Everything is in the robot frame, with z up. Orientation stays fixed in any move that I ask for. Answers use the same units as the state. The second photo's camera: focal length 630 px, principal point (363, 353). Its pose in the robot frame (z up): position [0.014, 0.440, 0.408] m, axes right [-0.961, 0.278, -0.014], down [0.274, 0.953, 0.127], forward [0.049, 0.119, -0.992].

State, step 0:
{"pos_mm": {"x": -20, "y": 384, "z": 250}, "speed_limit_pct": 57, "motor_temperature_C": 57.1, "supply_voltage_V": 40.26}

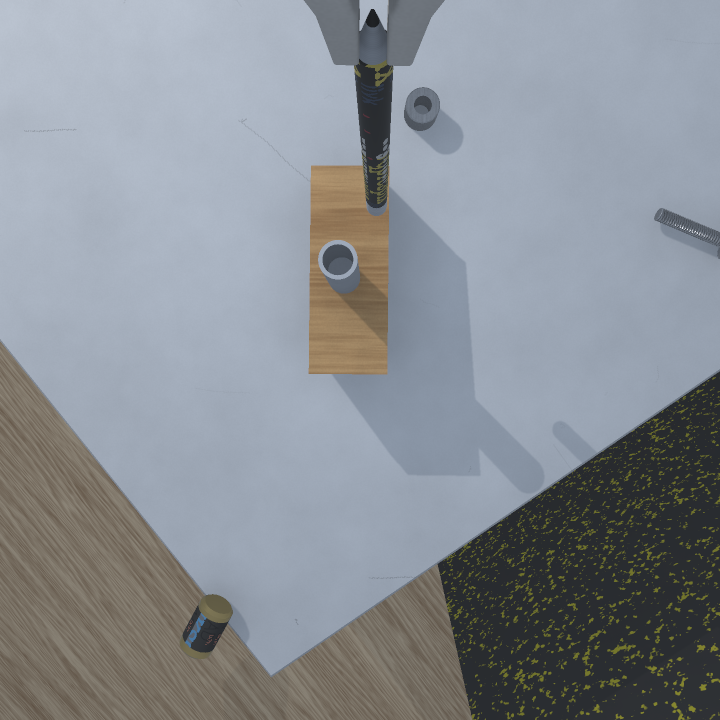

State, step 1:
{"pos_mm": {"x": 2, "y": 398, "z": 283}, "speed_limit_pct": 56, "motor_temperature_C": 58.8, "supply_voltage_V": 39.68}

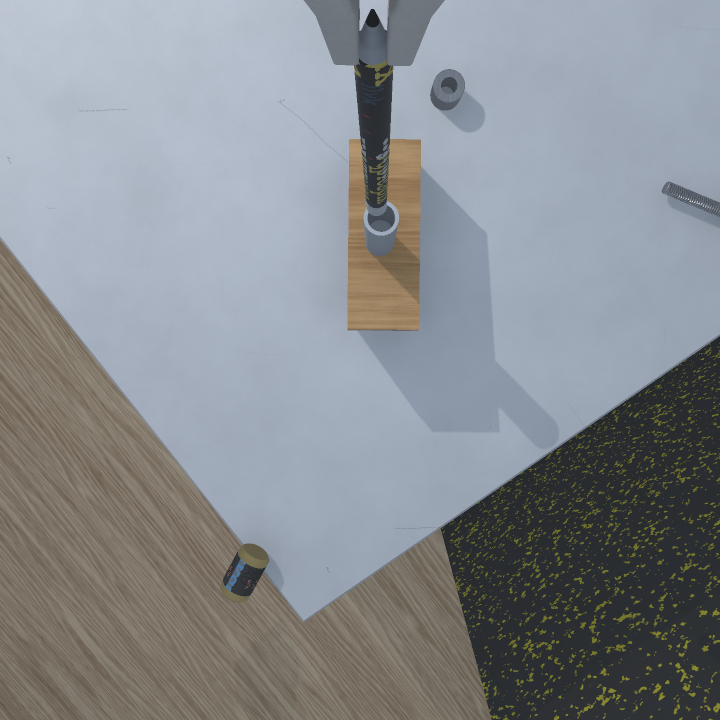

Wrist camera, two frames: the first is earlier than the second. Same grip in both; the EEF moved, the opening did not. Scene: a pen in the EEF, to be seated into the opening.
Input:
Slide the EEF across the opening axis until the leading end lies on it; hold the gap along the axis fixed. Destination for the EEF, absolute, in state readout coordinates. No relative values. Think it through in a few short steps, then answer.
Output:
Now at {"x": 2, "y": 398, "z": 283}
Move by {"x": -3, "y": -1, "z": 0}
x: 2 - 3 = -1
y: 398 - 1 = 397
z: 283 + 0 = 283
Answer: {"x": -1, "y": 397, "z": 283}
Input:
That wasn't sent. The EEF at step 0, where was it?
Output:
{"x": -20, "y": 384, "z": 250}
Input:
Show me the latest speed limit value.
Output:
56%
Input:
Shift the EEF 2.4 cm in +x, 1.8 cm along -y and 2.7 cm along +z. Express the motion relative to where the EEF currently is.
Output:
{"x": 24, "y": -18, "z": 27}
